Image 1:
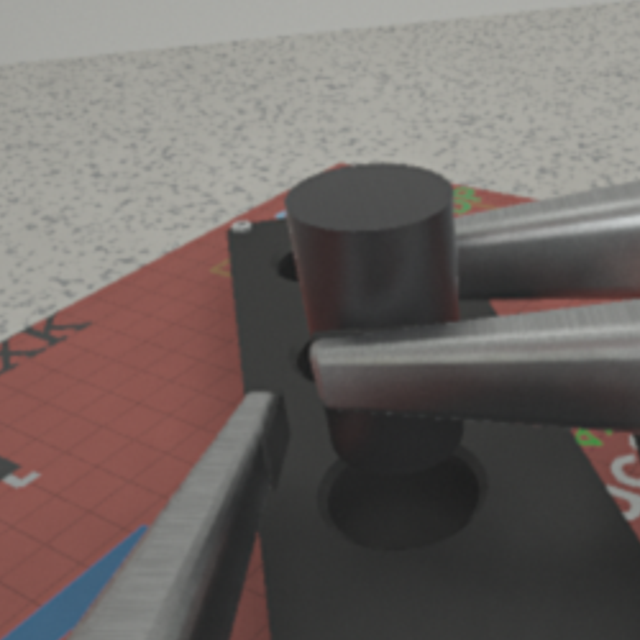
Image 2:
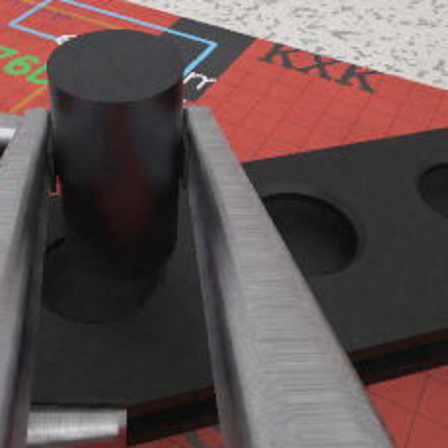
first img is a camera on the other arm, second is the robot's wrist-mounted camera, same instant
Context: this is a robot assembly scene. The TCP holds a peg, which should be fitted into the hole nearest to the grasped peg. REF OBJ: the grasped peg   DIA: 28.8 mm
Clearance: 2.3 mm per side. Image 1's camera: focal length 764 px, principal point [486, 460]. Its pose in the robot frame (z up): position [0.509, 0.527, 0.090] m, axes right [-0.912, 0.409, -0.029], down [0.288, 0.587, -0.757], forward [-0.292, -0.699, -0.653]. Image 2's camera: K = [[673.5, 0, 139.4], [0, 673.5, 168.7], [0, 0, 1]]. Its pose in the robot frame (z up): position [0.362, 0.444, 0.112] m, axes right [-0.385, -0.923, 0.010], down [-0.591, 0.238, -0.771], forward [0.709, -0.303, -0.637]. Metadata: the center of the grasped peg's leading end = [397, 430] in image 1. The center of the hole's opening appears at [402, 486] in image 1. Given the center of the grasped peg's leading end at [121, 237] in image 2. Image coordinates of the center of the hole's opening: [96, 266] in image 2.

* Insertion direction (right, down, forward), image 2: [-0.01, 0.77, 0.64]
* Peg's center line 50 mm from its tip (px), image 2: [115, 71]
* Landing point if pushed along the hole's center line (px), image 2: [121, 265]
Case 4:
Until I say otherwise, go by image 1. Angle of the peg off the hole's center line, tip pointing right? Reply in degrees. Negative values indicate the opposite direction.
-1
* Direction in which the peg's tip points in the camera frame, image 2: [0.00, 0.76, 0.65]
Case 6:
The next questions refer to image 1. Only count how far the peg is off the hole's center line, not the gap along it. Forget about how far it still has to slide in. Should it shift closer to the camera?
Yes
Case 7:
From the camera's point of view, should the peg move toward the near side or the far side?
Toward the near side.
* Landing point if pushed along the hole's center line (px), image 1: [402, 467]
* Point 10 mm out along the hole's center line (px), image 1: [398, 451]
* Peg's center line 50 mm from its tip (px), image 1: [371, 205]
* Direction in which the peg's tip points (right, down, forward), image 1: [0.01, 0.75, 0.66]
